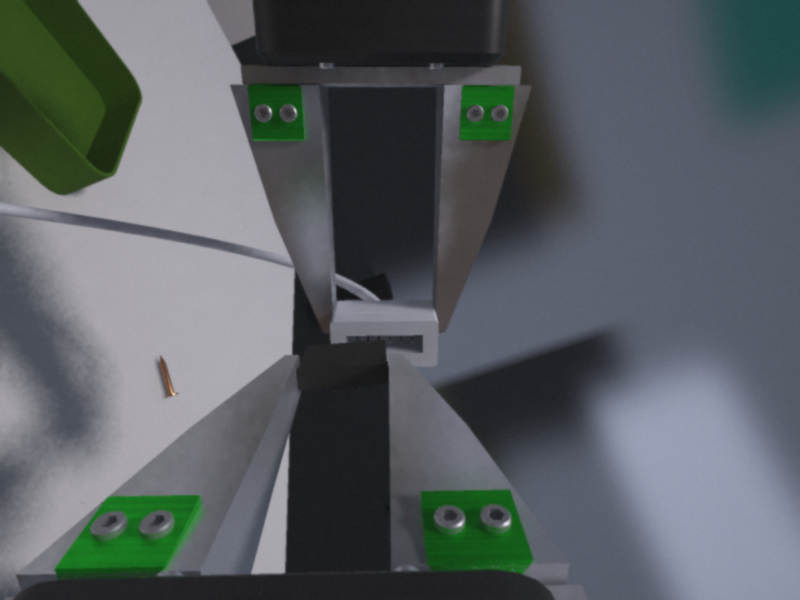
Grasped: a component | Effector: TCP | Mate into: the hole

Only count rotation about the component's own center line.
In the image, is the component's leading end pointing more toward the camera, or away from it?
away
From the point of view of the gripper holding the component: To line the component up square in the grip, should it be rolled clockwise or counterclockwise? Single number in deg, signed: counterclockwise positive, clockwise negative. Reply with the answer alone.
-4
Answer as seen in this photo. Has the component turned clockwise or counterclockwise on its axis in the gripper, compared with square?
counterclockwise
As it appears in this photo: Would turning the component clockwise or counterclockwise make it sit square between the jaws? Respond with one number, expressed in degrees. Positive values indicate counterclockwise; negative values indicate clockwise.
-4
